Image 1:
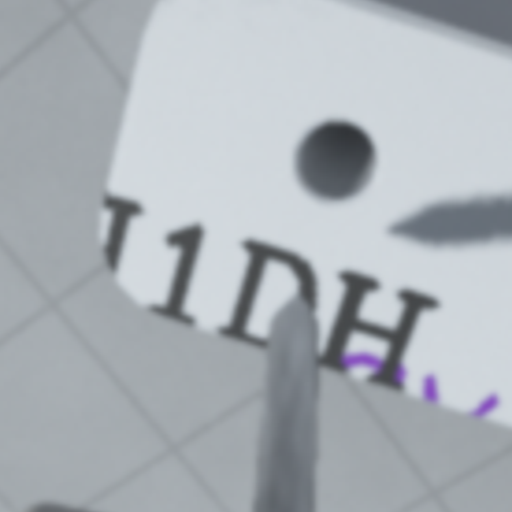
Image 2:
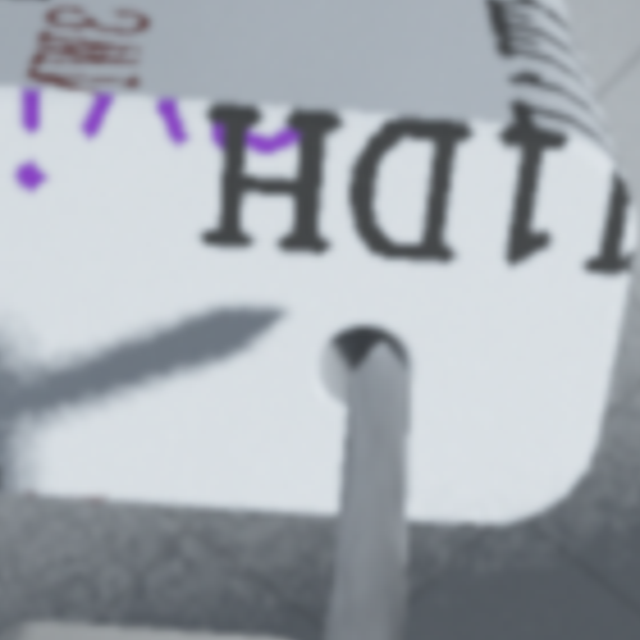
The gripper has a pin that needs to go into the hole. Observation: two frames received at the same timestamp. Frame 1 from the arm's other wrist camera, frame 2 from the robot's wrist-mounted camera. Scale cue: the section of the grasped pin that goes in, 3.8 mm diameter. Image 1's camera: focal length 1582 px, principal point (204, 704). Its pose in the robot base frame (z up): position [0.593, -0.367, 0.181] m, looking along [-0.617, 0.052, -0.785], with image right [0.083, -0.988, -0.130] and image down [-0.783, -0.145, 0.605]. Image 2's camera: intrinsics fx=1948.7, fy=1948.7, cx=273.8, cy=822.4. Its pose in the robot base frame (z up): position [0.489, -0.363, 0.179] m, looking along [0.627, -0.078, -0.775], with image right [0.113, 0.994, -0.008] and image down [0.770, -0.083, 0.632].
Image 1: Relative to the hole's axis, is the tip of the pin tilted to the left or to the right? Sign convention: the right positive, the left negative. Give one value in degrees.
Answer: -4
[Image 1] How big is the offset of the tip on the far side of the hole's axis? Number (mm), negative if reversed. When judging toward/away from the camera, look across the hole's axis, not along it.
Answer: 6.9
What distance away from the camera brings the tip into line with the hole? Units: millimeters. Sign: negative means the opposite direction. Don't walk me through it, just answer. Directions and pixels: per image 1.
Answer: -6.9
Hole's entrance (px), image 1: (337, 162)
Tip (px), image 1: (296, 296)
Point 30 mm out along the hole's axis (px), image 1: (307, 318)
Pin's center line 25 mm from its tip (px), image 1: (286, 461)
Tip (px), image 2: (382, 347)
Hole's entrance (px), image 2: (362, 370)
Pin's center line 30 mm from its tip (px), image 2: (366, 604)
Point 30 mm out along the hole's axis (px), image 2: (377, 606)
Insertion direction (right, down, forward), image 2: [0.01, -0.63, 0.77]
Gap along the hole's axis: 10.9 mm
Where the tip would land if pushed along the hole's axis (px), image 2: (377, 274)
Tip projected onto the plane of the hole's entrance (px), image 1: (307, 242)
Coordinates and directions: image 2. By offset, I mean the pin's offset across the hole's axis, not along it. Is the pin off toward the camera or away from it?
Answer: toward
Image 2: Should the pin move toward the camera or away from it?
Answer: away
